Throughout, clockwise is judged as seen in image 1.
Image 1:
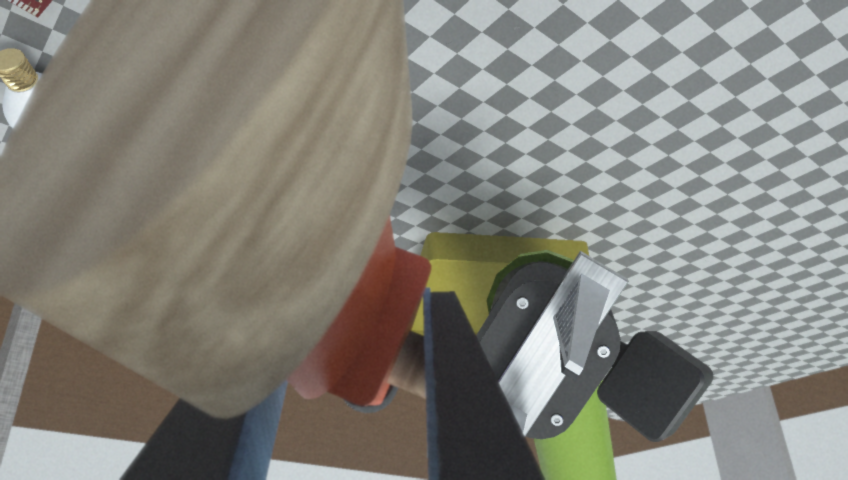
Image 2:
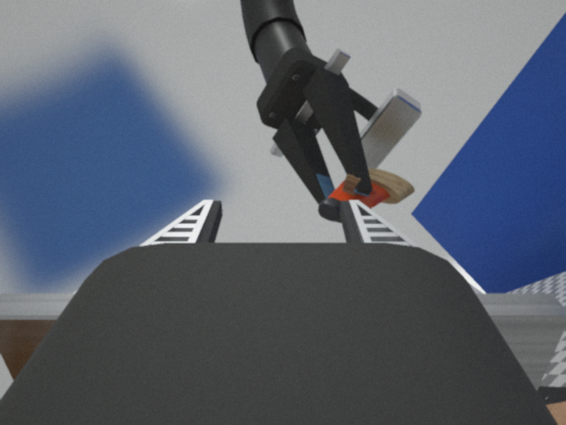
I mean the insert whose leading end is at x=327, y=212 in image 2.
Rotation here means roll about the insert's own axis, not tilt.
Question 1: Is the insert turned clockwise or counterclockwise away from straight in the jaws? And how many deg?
24° clockwise
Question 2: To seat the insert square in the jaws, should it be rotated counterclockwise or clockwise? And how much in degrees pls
24° counterclockwise
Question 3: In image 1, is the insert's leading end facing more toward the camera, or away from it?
Away
